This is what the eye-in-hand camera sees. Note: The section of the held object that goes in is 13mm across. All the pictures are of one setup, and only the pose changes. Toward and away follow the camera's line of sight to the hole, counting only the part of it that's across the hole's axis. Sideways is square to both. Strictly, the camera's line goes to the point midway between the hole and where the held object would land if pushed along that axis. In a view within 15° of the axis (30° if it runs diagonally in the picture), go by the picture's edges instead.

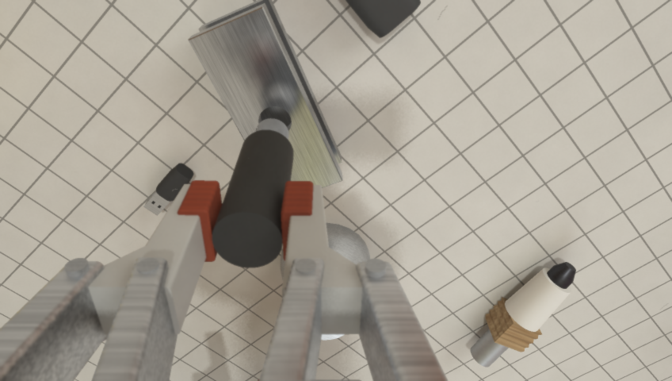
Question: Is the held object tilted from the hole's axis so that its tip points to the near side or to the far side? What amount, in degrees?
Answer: 0°
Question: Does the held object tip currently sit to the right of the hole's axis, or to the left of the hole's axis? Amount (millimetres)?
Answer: 0 mm
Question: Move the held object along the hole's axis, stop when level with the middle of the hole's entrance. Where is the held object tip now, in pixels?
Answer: [275, 122]
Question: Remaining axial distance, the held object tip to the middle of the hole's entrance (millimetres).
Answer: 11 mm

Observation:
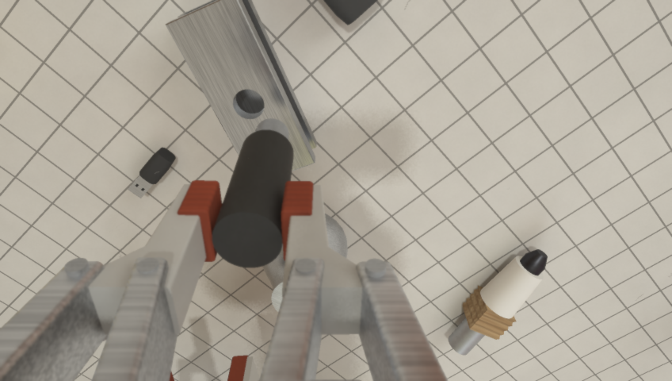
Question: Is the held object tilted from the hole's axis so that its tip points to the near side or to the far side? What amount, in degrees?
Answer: near side, 1°
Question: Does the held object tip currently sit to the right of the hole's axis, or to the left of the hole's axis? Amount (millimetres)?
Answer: right, 13 mm
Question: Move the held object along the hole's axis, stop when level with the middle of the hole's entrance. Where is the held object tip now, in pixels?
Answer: [279, 110]
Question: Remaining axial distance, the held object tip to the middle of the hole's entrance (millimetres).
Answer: 25 mm

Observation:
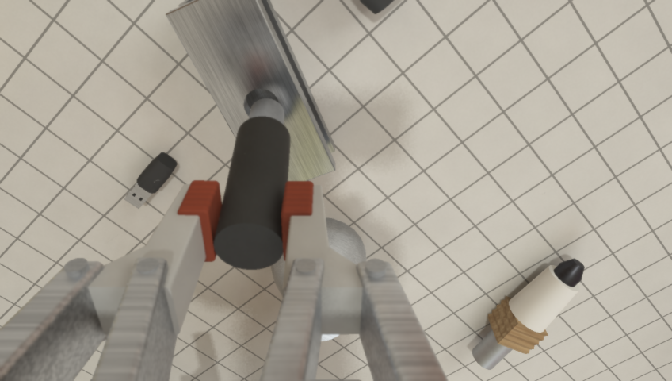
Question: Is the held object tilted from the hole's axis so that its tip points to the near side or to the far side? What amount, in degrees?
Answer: near side, 9°
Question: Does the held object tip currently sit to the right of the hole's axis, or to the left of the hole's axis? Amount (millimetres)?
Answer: right, 3 mm
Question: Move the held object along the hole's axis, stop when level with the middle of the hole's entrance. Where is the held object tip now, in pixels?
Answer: [267, 111]
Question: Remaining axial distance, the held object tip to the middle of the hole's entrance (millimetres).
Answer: 1 mm

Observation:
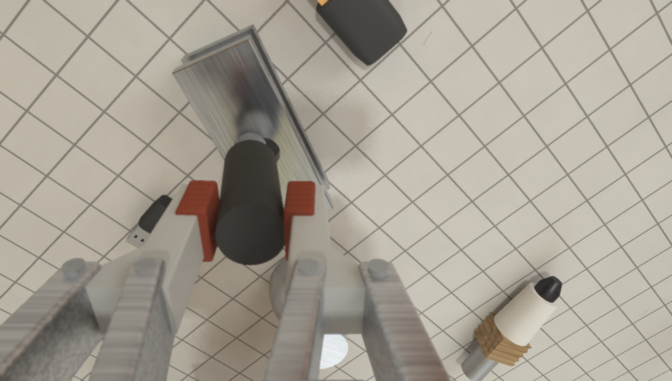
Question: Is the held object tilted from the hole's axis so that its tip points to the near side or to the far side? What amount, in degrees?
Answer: far side, 7°
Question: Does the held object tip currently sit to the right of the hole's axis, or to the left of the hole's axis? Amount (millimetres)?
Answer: left, 5 mm
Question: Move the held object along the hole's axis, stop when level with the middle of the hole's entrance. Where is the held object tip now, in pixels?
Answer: [250, 146]
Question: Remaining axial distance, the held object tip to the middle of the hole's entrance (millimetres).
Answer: 1 mm

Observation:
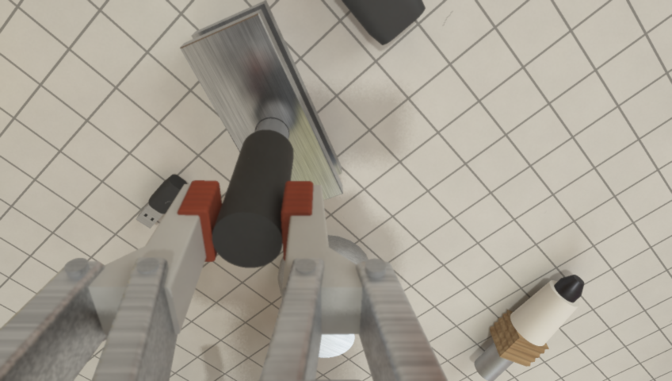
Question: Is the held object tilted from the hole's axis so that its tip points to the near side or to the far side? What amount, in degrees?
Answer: 0°
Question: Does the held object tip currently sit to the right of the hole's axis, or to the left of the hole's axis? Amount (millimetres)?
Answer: 0 mm
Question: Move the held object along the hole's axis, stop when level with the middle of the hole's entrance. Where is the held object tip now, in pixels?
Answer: [272, 133]
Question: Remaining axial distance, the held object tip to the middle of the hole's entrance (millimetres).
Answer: 0 mm

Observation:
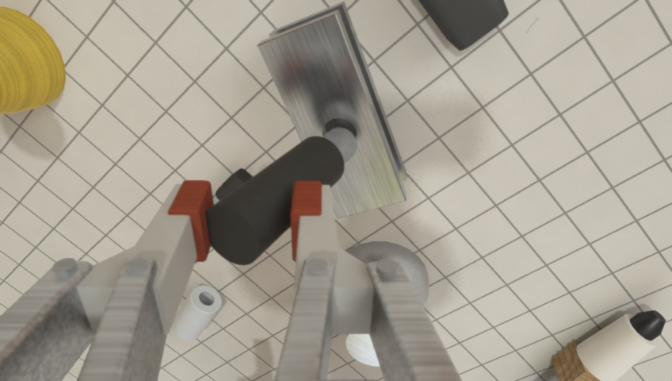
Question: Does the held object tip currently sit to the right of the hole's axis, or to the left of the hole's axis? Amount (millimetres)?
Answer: right, 2 mm
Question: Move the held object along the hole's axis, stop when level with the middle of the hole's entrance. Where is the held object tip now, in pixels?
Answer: [343, 137]
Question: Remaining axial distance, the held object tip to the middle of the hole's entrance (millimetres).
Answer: 5 mm

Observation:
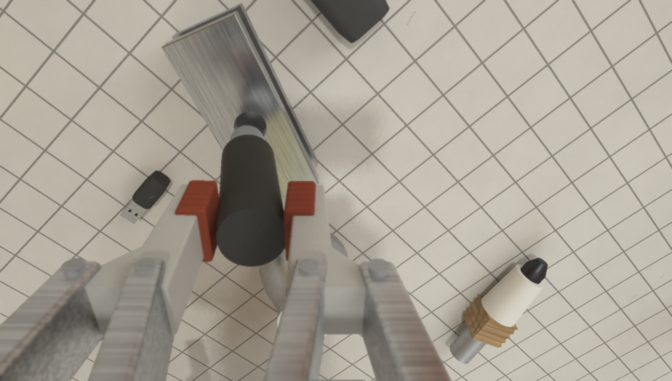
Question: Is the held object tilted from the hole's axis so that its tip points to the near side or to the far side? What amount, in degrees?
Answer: far side, 4°
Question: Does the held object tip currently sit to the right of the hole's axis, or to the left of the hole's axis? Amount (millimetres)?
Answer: 0 mm
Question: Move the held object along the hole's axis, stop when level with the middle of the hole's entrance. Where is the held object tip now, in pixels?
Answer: [250, 126]
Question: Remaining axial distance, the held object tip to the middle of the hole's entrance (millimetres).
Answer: 14 mm

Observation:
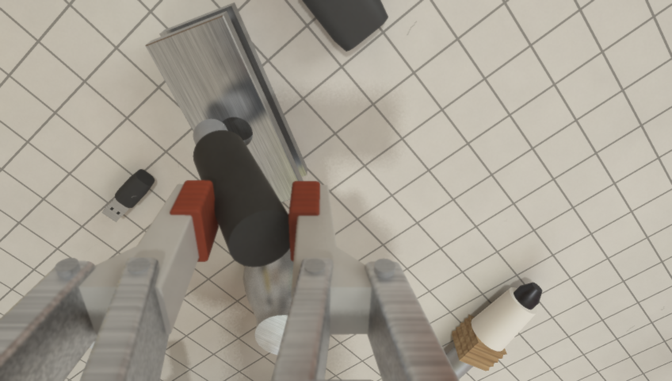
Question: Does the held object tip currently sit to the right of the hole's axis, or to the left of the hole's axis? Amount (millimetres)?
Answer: left, 9 mm
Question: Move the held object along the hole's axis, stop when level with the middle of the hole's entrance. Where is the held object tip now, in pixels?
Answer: [214, 125]
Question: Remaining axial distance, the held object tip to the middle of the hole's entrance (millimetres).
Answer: 8 mm
